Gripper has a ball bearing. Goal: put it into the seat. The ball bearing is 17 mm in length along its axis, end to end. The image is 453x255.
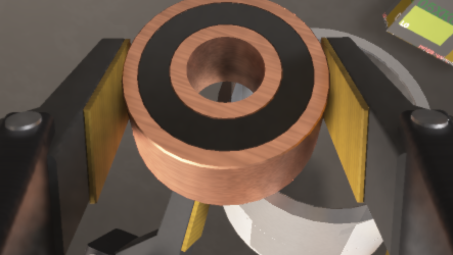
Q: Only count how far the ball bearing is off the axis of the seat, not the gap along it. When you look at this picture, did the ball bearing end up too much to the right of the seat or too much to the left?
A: left

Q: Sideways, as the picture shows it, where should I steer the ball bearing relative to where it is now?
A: Further right

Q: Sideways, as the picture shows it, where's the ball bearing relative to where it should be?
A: Too far left
